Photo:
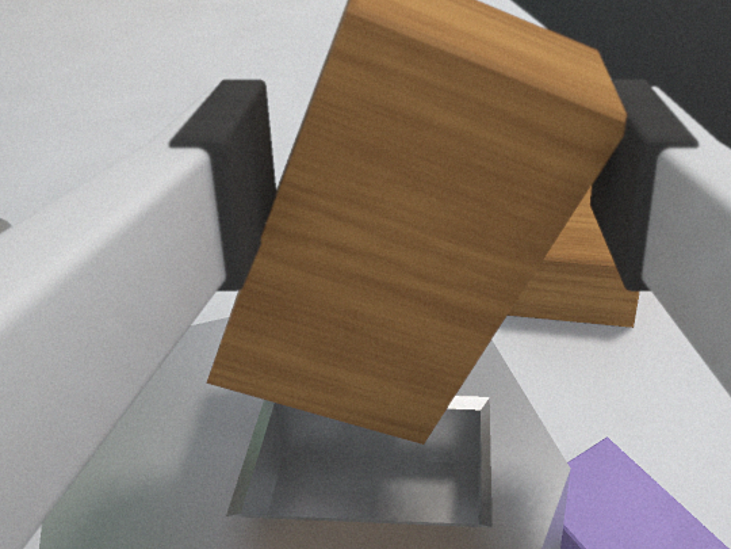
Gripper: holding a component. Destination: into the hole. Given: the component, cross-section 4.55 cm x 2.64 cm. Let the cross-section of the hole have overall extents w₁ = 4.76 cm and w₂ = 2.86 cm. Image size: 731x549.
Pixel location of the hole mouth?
(368, 451)
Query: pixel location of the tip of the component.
(325, 367)
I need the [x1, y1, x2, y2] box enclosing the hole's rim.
[238, 396, 481, 517]
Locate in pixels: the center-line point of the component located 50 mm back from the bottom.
(413, 189)
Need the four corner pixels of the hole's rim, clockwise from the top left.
(273, 396), (480, 403), (481, 517), (238, 507)
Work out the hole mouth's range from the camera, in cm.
16.8 cm
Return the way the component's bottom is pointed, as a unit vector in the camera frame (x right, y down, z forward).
[-0.39, 0.78, 0.49]
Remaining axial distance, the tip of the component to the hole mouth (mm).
14.0 mm
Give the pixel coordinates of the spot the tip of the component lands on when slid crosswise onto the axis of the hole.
(365, 404)
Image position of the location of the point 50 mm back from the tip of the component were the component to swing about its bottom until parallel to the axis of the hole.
(304, 164)
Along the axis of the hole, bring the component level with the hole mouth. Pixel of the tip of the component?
(330, 413)
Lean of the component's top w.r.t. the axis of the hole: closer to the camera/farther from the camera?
closer
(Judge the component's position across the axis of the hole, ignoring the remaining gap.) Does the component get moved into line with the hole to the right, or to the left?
right
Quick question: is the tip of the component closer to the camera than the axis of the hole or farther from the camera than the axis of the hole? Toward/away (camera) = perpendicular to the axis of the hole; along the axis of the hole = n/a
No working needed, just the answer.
farther
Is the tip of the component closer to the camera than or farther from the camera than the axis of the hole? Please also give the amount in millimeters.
farther, 11.8 mm
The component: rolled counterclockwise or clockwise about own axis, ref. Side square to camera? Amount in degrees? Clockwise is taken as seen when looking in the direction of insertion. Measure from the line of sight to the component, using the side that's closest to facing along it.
counterclockwise, 12.6°
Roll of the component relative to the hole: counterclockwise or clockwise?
counterclockwise
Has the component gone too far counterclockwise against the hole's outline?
Yes
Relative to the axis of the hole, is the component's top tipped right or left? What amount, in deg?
right, 22.5°
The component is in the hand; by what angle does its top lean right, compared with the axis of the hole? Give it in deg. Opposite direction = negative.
22.5
